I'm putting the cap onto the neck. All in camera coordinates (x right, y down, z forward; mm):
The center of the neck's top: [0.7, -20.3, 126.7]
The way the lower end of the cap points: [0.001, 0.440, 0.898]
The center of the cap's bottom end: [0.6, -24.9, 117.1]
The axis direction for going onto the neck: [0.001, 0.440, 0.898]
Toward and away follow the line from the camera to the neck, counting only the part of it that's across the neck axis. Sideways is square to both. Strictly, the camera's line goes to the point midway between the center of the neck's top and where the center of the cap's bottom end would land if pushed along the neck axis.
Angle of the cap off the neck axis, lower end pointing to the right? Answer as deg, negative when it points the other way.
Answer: 0
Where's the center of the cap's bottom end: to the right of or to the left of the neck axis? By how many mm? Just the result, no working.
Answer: 0.0 mm
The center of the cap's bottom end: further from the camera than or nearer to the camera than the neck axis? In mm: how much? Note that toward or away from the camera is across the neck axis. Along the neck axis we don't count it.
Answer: Nearer, 0.1 mm
